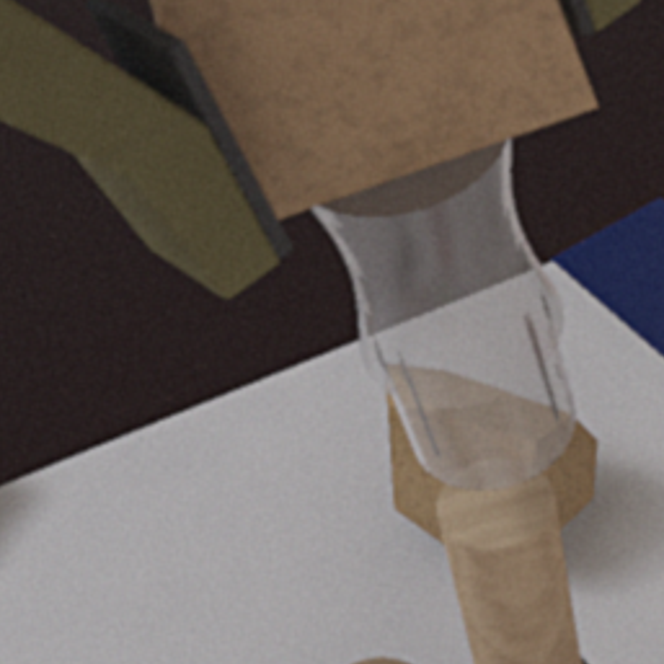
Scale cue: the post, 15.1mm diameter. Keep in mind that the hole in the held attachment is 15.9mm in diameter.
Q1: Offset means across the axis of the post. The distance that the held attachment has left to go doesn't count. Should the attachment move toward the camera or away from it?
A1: toward
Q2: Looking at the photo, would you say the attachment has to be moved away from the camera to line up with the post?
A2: No
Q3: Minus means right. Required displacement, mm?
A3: 1.8 mm
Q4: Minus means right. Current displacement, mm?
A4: -1.8 mm
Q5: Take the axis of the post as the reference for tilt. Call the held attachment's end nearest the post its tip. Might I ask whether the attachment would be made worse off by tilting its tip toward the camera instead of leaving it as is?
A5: No
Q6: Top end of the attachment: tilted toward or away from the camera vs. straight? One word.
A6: toward
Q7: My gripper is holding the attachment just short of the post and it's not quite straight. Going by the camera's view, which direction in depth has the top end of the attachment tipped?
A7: Toward the camera
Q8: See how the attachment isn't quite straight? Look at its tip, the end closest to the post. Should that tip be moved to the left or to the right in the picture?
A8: Left
